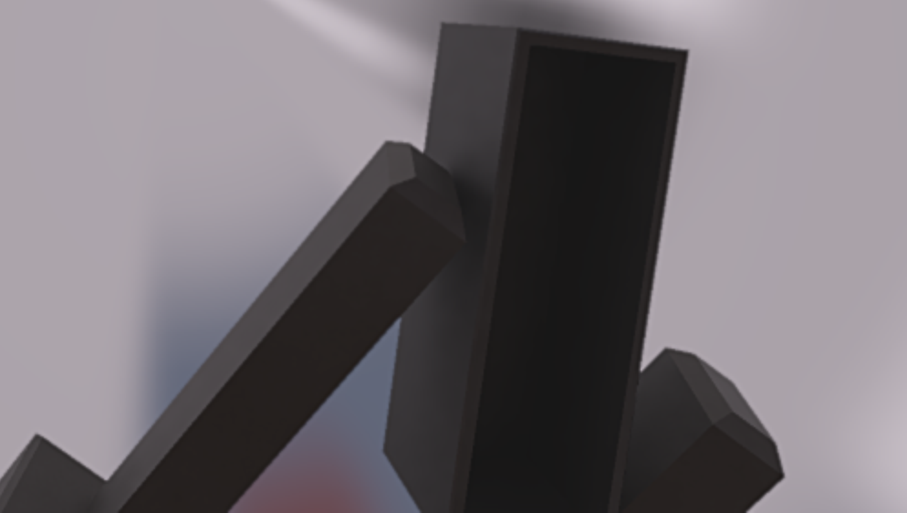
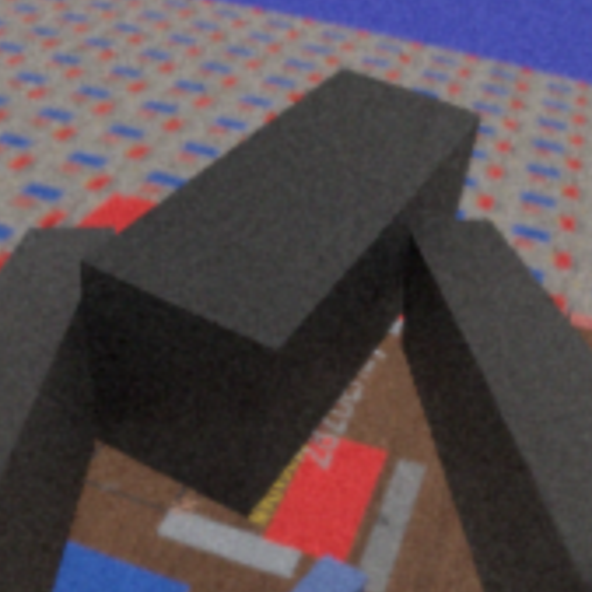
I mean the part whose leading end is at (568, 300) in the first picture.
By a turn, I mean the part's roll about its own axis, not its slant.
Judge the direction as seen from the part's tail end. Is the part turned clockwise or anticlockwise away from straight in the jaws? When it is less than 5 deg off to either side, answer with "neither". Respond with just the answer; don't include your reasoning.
clockwise

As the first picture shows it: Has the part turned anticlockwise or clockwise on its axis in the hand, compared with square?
anticlockwise

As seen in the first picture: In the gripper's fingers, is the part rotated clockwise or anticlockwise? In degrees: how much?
30 deg anticlockwise
